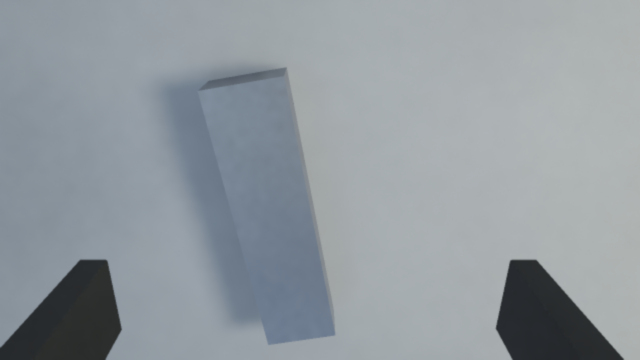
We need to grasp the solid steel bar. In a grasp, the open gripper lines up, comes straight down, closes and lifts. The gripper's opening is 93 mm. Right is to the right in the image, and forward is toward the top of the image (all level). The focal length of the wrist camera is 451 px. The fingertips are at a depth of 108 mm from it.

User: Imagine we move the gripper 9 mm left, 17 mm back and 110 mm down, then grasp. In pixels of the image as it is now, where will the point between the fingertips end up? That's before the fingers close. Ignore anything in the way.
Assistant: [291, 179]

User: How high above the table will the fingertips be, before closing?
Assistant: 7 mm

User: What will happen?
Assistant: It's held firmly, and lifts cleanly.

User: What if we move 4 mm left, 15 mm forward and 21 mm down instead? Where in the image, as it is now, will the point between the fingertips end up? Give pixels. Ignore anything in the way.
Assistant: [294, 200]

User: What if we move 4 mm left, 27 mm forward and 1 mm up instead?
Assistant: [290, 195]
